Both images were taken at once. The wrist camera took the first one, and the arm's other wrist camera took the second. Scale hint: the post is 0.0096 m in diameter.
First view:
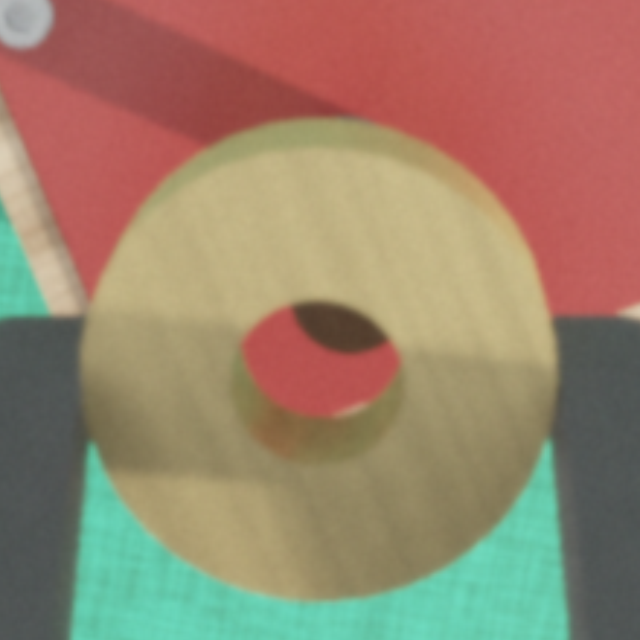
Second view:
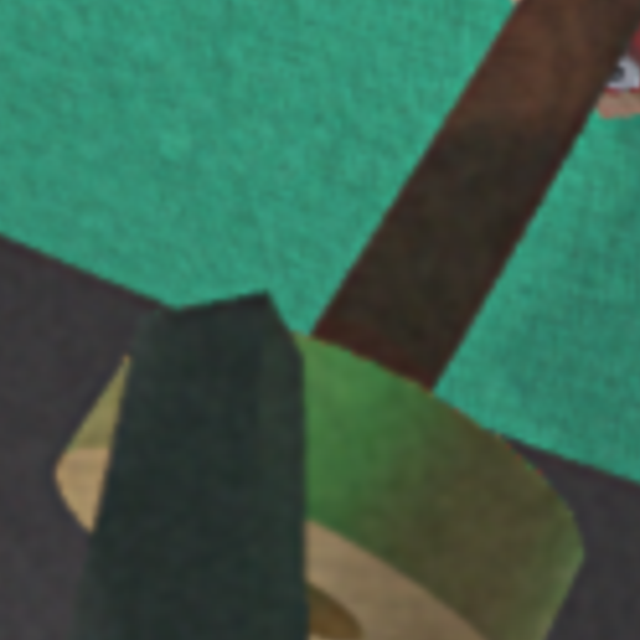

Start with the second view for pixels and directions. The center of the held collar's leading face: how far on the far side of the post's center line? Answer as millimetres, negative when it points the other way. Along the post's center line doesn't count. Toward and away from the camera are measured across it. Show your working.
The second view: leading end at [354, 461], post at [371, 361]
The first view: leading end at [322, 339], post at [350, 295]
Let g be the gap along the axis, d the offset away from the second view's camera, and s the offset to the right in the second view
s ≈ 2.6 mm
In the second view it looks 6.5 mm out along the axis: 0.91 g + 0.41 d = 6.5
In the first view it looks -2.1 mm across the axis (right is positive): -0.83 d - 0.55 s = -2.1
Solving: g = 6.8 mm, d = 0.8 mm
Answer: +0.8
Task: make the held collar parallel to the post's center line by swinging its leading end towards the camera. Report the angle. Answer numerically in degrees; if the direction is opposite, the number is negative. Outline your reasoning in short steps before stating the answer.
If it were straight, the held collar would be seen about 69° from end-on
It's seen about 69° from end-on
Its tail end leans 69 - 69 = 0°
Answer: 0
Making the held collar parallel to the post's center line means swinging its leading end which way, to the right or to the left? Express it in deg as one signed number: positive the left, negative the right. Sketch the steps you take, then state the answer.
Leading end at [354, 461]
10 mm back along its center line: [285, 583]
If it were straight, that would be at [280, 580]
The difference has a component of 5.9 px to the right
At about 15.29 px/mm, that's 5.9 / 15.29 = 0.4 mm
Its tail end leans asin(0.4 / 10) = 2° that way, so its leading end points to the left
Answer: -2
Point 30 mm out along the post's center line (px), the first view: [351, 405]
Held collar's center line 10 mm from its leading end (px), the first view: [318, 379]
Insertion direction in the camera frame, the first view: [0.01, -0.30, 0.95]
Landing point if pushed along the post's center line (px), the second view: [401, 385]
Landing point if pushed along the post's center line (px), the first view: [323, 317]
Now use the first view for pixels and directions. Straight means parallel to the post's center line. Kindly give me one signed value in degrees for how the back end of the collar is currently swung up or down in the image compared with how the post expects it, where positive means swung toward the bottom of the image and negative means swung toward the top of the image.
+2°
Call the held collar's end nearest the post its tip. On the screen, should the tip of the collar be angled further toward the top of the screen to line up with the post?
No
